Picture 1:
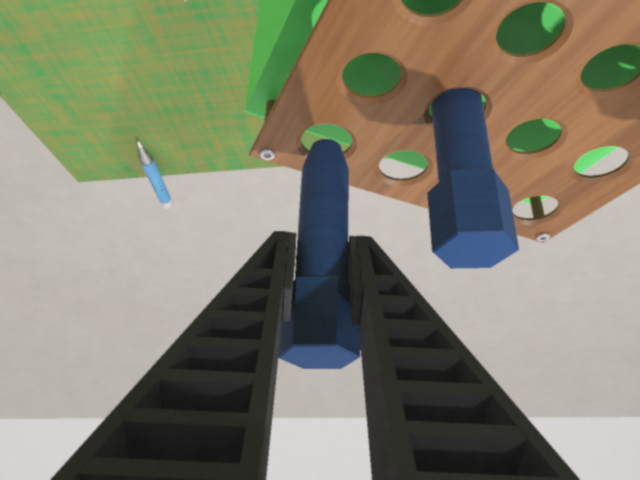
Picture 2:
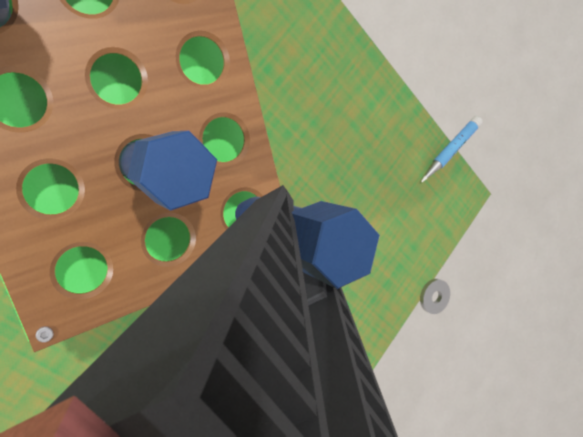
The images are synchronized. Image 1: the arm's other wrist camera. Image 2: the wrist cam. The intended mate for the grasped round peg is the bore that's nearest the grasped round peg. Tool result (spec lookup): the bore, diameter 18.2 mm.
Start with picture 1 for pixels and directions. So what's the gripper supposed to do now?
It's lined up and straight, so push it straight in.
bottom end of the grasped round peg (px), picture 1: (326, 148)
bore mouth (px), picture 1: (326, 144)
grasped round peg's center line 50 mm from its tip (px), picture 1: (321, 275)
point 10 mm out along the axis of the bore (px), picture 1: (325, 166)
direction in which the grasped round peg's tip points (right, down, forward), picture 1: [0.03, -0.86, 0.51]
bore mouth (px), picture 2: (244, 212)
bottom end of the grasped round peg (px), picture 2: (246, 213)
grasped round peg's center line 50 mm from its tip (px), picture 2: (303, 233)
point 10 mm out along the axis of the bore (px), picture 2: (254, 216)
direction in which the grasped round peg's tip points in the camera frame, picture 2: [-0.46, -0.14, 0.88]
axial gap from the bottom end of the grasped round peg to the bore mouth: 2.1 mm
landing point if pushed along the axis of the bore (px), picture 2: (245, 212)
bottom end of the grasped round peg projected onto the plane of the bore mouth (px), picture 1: (326, 144)

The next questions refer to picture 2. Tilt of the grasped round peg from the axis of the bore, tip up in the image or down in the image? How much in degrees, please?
0°
